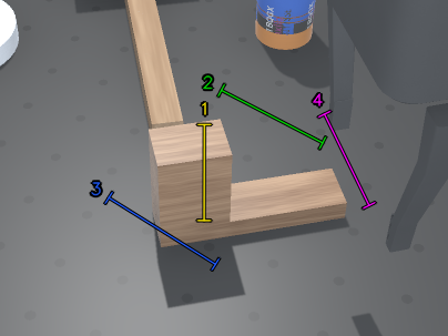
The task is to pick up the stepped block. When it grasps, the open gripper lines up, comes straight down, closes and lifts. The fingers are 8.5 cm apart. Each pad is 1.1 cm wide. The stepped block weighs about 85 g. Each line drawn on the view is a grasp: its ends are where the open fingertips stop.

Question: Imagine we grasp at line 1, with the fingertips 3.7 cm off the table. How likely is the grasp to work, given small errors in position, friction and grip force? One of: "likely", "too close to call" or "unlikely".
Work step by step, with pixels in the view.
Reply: Open fingertips: [204, 220] and [204, 124]
Way in: clear.
The fingers overlap it by 3.7 cm from their tips.
Width at the pads: 3.3 cm
Once gripped, the pads press on it about 5° from head-on.
Weight: about 85 g
Center of mass: [213, 188], 0.6 cm horizontally from the middle of where it's gripped
The pads can hold that.
Answer: likely
